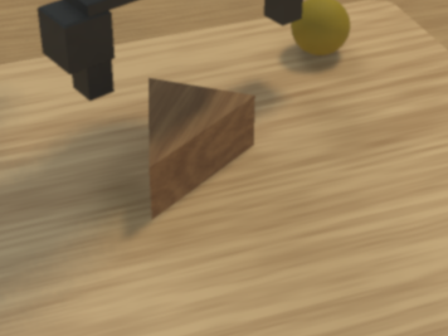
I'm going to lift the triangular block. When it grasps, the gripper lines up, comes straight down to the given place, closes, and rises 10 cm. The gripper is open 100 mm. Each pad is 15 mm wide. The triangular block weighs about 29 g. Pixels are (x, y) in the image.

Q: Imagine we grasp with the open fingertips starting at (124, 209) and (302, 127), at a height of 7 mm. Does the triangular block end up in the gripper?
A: Yes
